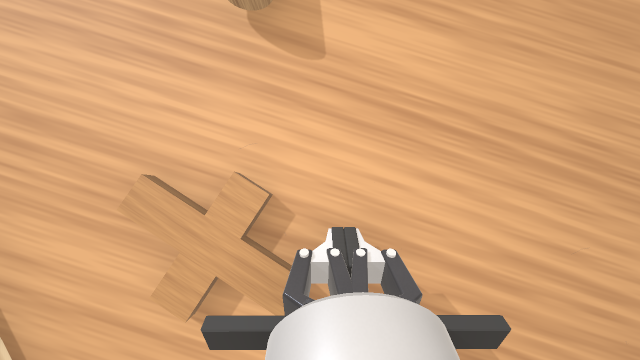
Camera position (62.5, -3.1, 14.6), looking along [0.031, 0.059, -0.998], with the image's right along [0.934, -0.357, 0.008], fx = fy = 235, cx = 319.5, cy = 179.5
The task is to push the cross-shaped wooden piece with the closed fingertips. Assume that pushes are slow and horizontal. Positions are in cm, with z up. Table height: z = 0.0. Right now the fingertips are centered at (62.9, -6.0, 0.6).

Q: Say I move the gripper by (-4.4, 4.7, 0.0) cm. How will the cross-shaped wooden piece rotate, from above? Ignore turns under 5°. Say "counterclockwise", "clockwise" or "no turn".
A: counterclockwise
